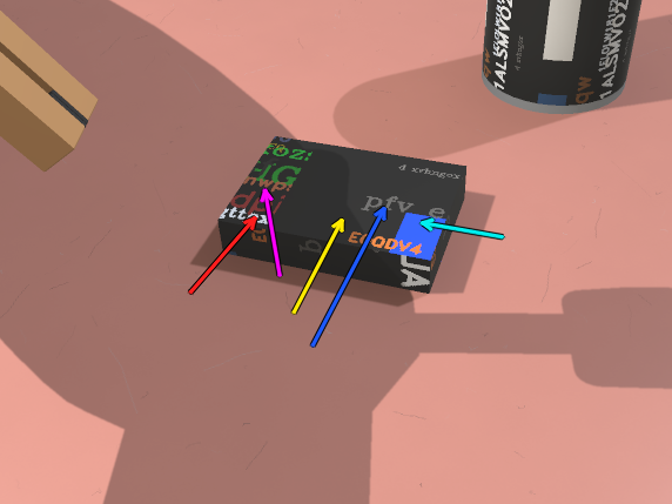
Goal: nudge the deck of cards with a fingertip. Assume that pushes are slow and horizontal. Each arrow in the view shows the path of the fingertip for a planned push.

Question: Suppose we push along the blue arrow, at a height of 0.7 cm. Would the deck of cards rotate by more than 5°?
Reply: Yes
